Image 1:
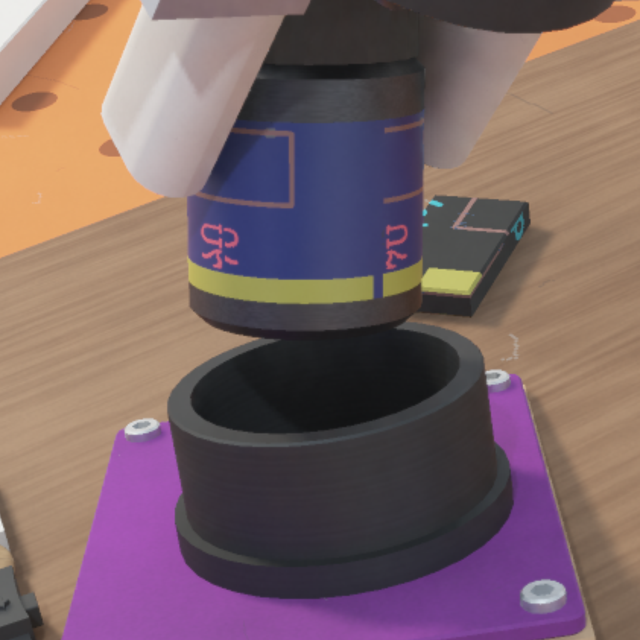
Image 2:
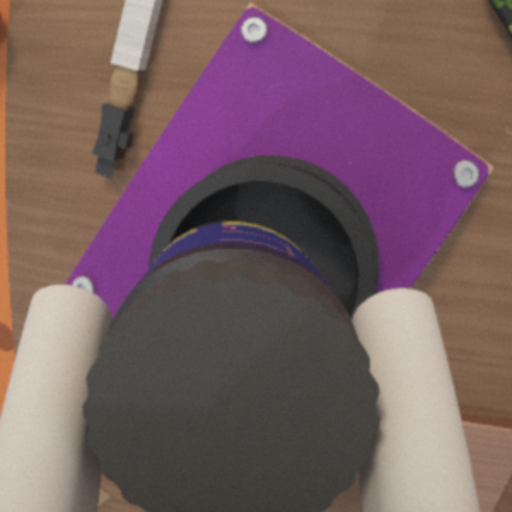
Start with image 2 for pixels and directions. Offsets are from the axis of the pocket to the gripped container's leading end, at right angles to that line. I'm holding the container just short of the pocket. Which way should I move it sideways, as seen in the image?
Right.
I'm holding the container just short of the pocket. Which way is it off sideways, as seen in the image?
Left.
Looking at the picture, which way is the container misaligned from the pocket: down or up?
Down
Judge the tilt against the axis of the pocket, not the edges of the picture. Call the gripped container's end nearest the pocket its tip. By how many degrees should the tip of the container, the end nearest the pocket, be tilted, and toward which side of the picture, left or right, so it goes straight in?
10° to the right
